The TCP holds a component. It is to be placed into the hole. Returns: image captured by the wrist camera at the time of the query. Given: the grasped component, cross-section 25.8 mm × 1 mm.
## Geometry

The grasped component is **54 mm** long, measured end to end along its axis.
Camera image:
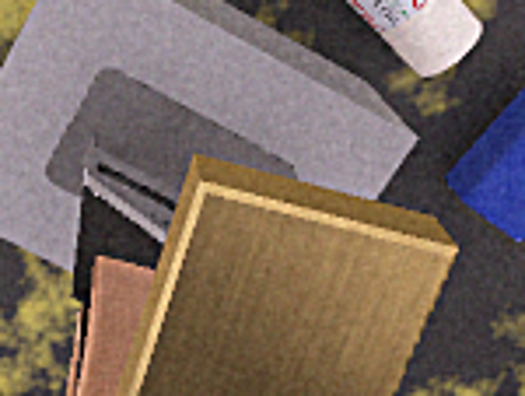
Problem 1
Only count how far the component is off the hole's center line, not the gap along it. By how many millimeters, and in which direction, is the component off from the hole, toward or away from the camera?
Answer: 2 mm toward the camera
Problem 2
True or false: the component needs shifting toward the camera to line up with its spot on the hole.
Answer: False
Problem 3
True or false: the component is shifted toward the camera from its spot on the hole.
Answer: True
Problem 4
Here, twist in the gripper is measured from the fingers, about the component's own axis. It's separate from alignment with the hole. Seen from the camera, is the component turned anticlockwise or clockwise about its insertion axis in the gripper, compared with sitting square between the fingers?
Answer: Clockwise
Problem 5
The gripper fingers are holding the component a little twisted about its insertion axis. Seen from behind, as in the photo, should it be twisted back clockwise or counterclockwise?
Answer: Counterclockwise
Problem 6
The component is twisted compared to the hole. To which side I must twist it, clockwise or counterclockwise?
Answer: Counterclockwise
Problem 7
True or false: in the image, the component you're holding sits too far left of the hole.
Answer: True
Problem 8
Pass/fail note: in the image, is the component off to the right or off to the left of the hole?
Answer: Off to the left
